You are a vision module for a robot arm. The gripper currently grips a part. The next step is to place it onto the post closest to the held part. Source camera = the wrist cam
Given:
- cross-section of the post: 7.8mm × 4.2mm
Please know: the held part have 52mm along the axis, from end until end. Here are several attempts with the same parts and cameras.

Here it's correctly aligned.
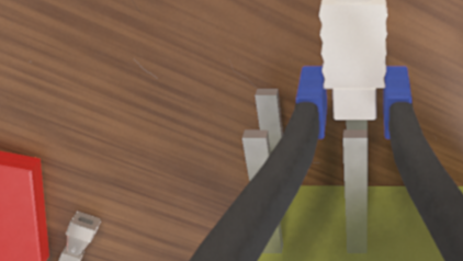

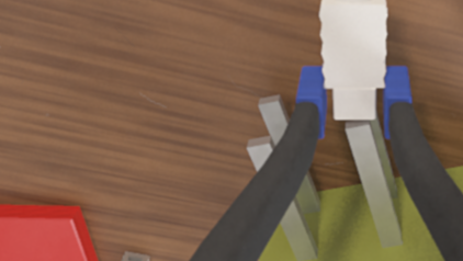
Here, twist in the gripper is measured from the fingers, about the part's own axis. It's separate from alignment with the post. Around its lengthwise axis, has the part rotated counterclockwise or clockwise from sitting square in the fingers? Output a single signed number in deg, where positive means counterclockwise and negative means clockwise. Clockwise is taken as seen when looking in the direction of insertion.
0.0

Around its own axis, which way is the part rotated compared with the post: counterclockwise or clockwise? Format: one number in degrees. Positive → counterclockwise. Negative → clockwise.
-1.2

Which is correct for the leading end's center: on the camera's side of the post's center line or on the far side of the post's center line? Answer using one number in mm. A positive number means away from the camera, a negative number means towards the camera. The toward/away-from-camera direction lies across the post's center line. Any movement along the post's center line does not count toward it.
+1.6
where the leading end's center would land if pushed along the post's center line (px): [357, 119]

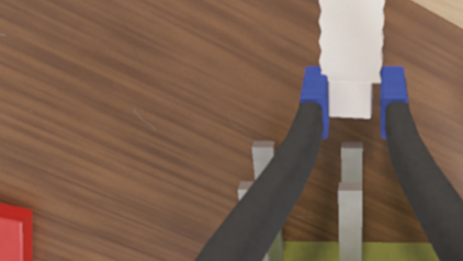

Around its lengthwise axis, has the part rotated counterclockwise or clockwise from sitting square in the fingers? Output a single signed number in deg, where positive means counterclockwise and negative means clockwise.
-3.5

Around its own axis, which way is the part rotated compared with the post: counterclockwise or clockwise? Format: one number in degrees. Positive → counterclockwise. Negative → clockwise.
-3.6

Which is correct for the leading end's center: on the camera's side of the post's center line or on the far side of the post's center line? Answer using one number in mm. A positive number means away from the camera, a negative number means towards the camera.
+4.1
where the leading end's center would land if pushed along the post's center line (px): [350, 178]

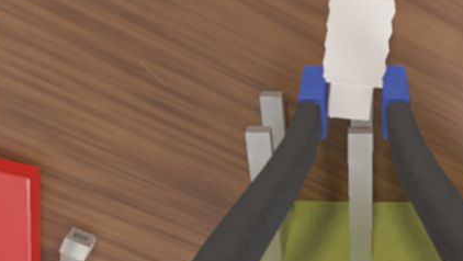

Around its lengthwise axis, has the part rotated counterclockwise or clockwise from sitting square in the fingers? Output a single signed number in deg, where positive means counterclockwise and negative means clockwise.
0.0

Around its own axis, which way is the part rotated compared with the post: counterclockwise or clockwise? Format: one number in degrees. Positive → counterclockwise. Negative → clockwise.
+0.8

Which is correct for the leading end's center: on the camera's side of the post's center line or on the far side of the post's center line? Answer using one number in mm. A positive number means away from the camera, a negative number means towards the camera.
+0.1
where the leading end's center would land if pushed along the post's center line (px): [348, 130]

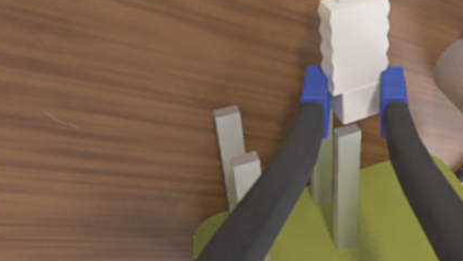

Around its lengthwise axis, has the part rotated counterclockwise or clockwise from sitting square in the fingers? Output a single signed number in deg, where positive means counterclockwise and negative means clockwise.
+28.8

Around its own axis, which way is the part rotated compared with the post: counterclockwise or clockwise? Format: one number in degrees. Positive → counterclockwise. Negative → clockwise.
+3.7

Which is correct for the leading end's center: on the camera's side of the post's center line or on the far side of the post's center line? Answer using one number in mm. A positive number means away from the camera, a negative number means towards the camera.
+4.0
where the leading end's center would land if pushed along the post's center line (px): [355, 122]

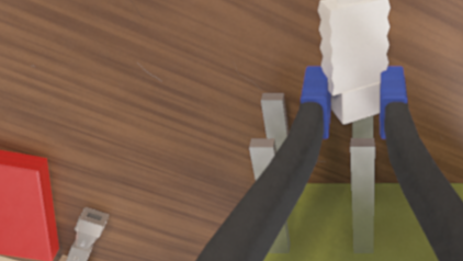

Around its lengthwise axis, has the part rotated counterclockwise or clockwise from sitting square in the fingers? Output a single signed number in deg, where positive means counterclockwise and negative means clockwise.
+27.1

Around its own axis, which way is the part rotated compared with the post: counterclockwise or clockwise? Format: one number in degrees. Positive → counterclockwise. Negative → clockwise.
+27.1

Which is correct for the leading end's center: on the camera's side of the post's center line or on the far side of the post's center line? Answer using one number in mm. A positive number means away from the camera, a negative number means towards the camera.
+2.7
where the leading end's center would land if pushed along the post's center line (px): [356, 137]
